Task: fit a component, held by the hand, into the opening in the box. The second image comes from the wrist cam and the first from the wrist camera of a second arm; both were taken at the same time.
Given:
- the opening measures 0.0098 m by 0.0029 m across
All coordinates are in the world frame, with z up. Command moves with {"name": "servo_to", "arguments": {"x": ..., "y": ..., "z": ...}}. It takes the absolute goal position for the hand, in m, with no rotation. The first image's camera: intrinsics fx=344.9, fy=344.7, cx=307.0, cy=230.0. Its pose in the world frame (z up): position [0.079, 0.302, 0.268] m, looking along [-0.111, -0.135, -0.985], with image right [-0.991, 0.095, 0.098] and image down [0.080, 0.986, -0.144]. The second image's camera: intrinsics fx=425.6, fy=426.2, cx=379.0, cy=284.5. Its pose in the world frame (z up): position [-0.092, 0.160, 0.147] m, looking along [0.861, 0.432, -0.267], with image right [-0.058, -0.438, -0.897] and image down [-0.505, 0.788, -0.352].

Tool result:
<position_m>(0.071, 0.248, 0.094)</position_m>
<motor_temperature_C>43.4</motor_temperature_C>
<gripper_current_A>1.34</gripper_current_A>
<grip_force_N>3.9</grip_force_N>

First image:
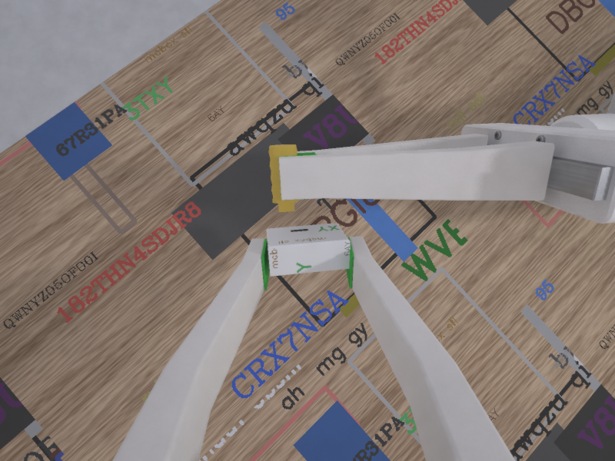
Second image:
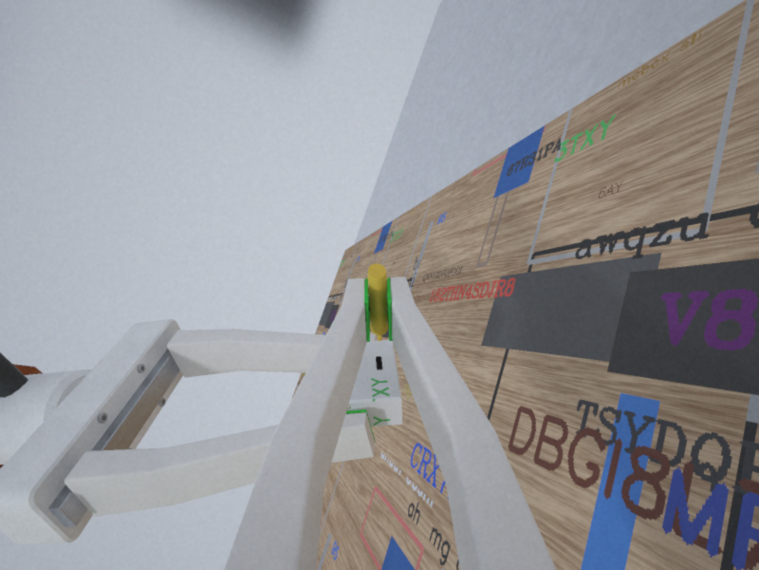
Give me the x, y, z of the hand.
(0.071, 0.248, 0.094)
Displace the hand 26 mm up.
{"name": "servo_to", "arguments": {"x": 0.071, "y": 0.248, "z": 0.120}}
